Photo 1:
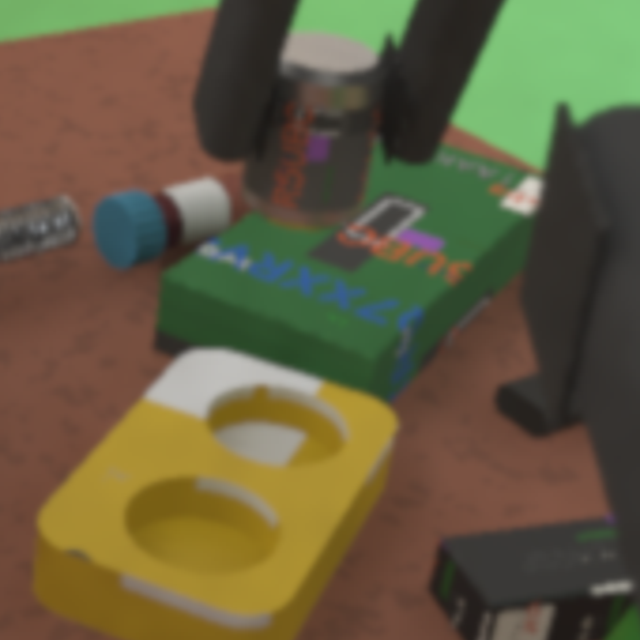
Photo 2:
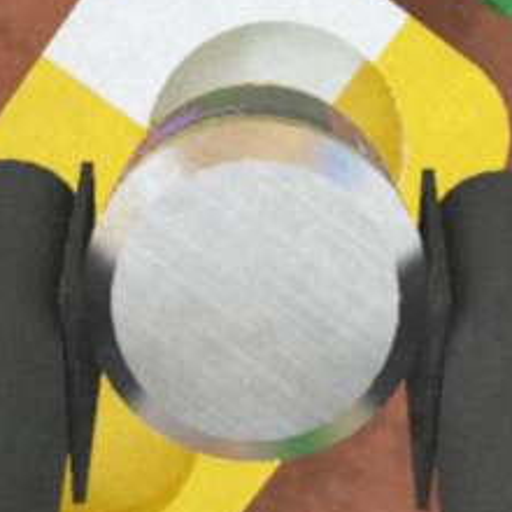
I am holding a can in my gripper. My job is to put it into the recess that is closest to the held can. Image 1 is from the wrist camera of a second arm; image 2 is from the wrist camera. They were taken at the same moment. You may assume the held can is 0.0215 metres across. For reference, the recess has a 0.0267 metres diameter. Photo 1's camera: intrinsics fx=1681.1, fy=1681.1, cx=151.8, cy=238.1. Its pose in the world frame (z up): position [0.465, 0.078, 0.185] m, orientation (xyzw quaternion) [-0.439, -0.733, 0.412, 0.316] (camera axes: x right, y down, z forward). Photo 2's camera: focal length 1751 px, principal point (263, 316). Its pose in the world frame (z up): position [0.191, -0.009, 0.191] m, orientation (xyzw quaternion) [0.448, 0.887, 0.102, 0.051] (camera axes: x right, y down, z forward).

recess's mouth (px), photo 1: (276, 424)
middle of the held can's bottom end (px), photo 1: (299, 207)
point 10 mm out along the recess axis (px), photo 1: (284, 378)
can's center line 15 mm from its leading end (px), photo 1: (312, 128)
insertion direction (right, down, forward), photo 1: [-0.10, 0.88, 0.46]
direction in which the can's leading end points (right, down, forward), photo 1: [-0.10, 0.88, 0.46]
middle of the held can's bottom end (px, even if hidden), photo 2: (255, 220)
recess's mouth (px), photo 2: (275, 153)
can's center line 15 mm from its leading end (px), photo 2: (255, 257)
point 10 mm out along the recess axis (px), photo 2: (276, 167)
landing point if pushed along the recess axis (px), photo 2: (256, 143)
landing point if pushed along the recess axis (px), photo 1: (265, 421)
